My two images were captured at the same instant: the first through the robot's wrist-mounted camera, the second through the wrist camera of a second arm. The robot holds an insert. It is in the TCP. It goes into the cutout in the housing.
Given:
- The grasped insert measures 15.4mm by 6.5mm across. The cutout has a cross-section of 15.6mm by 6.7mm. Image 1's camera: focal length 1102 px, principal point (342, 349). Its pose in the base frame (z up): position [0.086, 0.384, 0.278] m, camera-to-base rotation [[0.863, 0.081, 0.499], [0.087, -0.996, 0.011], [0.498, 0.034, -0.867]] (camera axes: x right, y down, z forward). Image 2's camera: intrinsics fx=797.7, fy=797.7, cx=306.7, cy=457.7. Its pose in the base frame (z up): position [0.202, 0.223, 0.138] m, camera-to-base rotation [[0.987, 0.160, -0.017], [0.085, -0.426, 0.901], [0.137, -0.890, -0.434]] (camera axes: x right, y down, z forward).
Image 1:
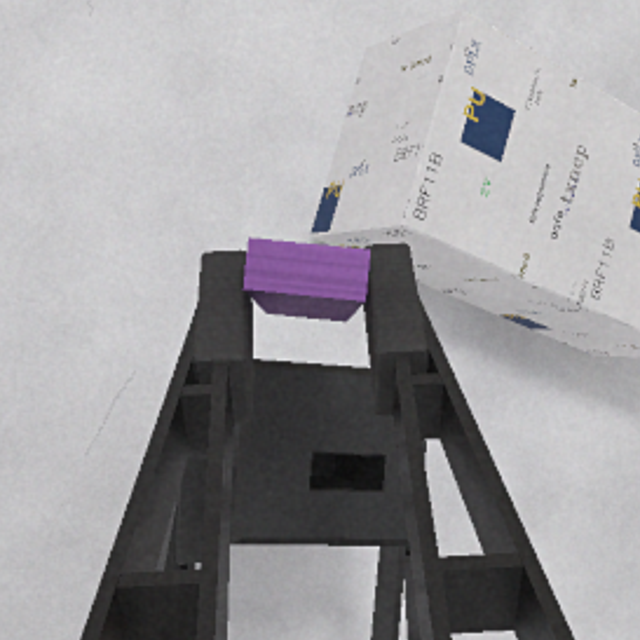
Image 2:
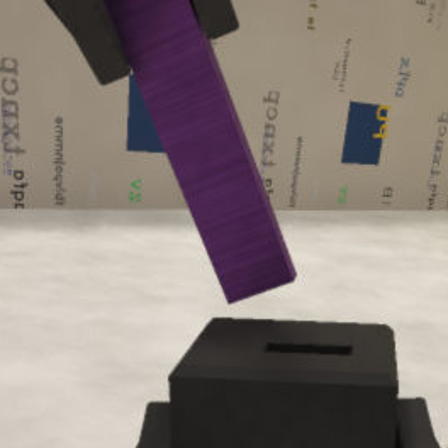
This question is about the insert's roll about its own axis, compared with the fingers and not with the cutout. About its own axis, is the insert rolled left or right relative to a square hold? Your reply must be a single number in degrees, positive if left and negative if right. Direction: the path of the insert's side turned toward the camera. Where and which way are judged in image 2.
8
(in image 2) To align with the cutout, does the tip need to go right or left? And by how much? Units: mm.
9.1 mm right
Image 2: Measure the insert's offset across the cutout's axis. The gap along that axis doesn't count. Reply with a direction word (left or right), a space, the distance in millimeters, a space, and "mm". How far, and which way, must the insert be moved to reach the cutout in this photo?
right 9.1 mm
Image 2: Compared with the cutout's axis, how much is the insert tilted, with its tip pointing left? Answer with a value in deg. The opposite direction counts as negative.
-22
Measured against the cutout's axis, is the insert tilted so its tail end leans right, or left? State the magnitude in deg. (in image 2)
22 deg left
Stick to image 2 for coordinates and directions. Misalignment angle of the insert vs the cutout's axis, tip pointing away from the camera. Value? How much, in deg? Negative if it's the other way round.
-2
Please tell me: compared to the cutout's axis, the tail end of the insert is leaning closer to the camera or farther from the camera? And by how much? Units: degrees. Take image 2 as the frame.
2 deg farther
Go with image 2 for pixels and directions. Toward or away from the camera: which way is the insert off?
Away from the camera
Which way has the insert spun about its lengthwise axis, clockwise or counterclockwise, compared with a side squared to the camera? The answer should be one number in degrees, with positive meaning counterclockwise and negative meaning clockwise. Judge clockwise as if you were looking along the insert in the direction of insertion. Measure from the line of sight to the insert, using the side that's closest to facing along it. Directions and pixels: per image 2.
-13
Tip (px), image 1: (308, 301)
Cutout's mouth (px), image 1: (349, 472)
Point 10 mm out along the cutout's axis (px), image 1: (370, 478)
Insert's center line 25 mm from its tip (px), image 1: (308, 292)
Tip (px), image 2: (263, 289)
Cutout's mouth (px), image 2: (308, 347)
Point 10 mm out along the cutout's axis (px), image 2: (309, 292)
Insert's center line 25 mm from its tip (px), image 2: (218, 176)
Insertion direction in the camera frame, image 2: [-0.02, 0.91, 0.41]
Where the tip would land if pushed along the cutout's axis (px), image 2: (263, 303)
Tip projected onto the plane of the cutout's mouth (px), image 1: (302, 301)
